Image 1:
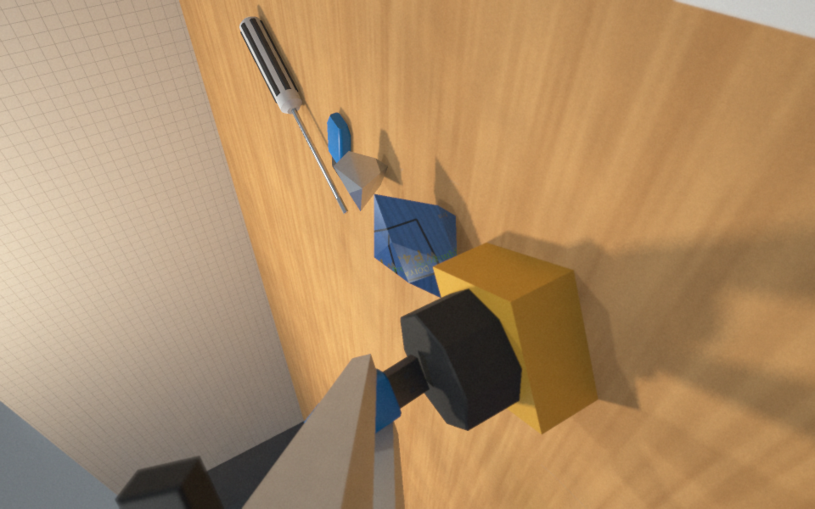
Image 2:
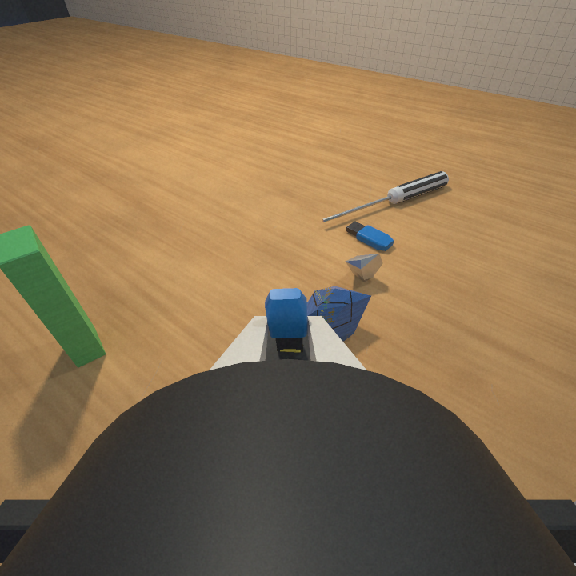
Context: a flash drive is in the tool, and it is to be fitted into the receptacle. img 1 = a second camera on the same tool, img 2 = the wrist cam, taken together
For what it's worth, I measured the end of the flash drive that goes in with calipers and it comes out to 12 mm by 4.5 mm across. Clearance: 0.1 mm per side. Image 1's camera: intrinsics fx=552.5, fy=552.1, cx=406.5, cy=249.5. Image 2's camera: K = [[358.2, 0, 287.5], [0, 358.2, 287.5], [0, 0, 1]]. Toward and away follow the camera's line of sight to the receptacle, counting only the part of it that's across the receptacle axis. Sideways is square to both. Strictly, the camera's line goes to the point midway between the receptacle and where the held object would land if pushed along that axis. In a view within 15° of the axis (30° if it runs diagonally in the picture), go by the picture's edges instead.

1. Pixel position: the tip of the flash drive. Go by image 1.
[420, 371]

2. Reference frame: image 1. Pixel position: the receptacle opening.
[425, 368]

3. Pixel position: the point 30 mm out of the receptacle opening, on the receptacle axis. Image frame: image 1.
[340, 413]

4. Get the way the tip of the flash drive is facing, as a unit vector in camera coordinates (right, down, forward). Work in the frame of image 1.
[0.81, -0.42, 0.41]

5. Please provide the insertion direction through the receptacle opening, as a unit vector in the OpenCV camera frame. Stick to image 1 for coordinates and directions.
[0.86, -0.37, 0.34]

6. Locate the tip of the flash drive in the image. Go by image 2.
[290, 345]

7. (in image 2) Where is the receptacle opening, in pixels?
[290, 347]

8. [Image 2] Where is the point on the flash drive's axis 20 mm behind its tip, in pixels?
[287, 321]

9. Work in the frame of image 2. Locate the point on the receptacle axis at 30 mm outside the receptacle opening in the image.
[289, 304]

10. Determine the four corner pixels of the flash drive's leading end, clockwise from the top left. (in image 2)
[277, 341], [302, 340], [303, 349], [277, 349]

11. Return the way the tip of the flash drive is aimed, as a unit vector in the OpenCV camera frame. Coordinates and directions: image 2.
[0.05, 0.63, 0.77]

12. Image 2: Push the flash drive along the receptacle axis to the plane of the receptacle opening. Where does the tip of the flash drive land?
[290, 347]

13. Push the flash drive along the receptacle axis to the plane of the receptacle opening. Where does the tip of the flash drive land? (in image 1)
[425, 368]

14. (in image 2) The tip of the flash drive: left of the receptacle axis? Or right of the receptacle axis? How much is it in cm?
0.01 cm left

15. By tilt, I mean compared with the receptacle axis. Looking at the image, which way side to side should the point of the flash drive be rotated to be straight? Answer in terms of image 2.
Left

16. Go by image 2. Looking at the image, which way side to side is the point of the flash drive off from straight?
Right

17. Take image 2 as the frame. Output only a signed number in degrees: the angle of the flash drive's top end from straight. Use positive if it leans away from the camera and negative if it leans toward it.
-5

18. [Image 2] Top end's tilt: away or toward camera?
toward
